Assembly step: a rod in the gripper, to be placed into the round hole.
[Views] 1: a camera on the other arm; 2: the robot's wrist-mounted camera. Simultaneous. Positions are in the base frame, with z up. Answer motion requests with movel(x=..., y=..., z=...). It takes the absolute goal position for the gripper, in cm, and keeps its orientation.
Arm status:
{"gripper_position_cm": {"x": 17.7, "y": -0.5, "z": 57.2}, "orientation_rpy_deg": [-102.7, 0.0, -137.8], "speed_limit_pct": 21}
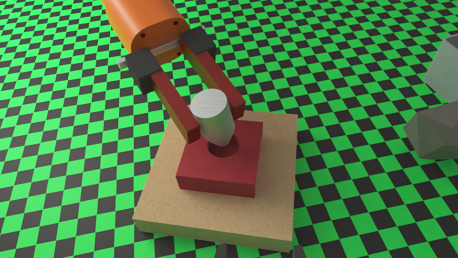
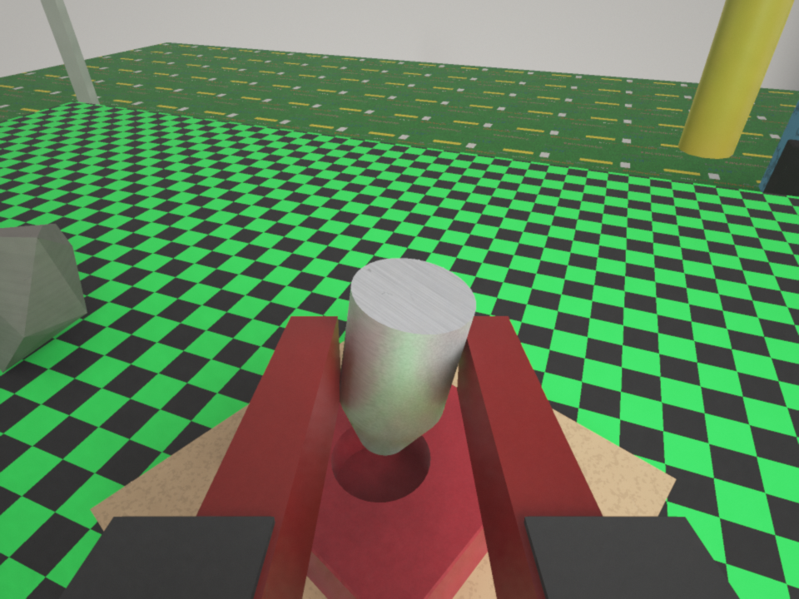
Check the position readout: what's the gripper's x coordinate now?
17.7 cm
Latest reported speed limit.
21%
